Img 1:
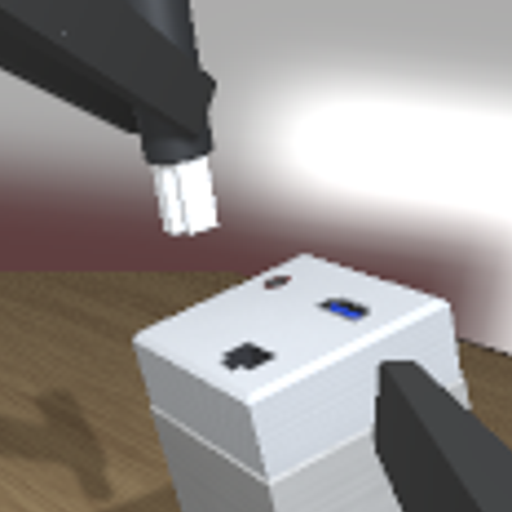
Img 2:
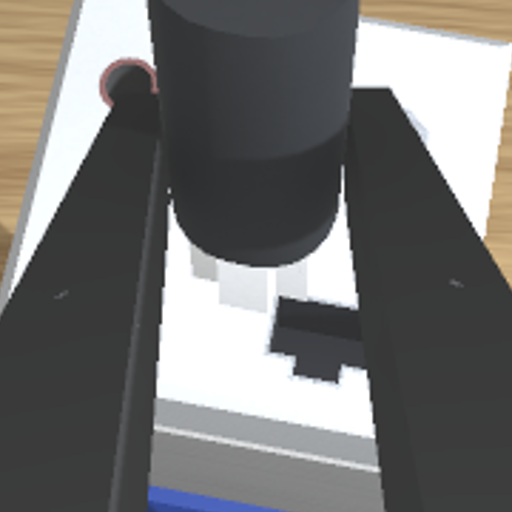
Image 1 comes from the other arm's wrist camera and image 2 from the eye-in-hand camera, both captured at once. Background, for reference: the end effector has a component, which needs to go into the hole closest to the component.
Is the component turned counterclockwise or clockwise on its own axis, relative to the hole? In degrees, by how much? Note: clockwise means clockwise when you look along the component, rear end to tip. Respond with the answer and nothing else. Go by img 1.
clockwise, 2°
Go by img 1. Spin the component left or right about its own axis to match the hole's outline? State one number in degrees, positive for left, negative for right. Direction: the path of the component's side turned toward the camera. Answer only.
-2
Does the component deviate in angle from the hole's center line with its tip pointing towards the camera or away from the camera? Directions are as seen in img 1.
towards
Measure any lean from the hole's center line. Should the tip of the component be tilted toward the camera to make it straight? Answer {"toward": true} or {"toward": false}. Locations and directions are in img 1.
{"toward": false}
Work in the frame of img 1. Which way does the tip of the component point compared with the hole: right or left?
Left
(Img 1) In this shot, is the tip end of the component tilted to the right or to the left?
It's tilted to the left.
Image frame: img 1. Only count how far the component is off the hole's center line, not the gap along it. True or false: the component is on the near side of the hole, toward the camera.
False
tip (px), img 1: (192, 226)
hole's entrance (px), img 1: (248, 356)
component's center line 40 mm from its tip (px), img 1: (157, 32)
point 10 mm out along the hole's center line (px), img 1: (238, 315)
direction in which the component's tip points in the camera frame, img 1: [0.20, 0.89, 0.41]
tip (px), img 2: (256, 260)
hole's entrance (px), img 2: (323, 332)
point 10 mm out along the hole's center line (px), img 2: (327, 310)
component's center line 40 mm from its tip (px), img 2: (254, 62)
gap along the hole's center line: 29.7 mm
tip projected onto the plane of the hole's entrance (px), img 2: (256, 332)
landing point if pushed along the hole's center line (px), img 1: (225, 349)
